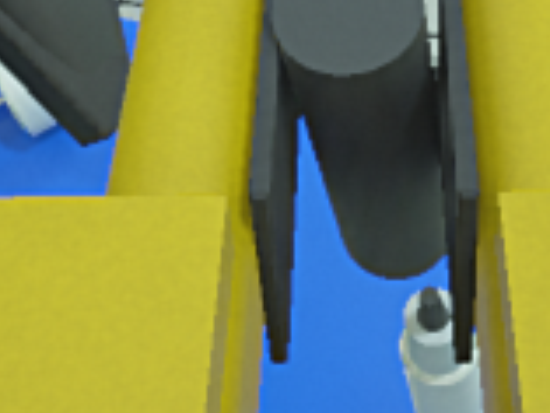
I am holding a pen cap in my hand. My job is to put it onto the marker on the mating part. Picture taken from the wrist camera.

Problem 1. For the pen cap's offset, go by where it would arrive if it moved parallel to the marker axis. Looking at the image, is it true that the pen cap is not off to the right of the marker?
Yes
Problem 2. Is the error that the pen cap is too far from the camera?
No
